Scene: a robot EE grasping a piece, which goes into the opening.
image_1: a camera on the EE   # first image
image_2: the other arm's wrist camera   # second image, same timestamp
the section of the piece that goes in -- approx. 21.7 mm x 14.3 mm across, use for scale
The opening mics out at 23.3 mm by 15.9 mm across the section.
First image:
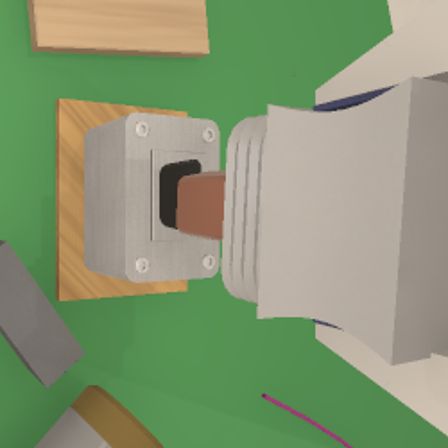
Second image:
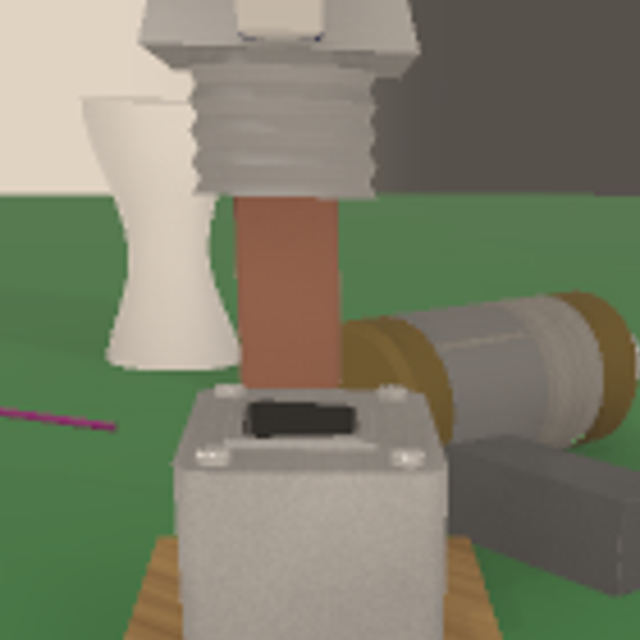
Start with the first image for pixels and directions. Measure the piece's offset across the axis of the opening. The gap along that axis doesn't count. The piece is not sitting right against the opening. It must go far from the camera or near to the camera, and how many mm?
Near to the camera, by 1 mm.

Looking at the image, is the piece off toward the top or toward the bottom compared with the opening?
It's off toward the bottom of the image.

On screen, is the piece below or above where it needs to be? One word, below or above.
below

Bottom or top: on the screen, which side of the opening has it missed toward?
bottom

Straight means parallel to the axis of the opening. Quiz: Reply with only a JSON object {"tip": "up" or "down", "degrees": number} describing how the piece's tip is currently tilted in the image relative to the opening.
{"tip": "up", "degrees": 3.7}
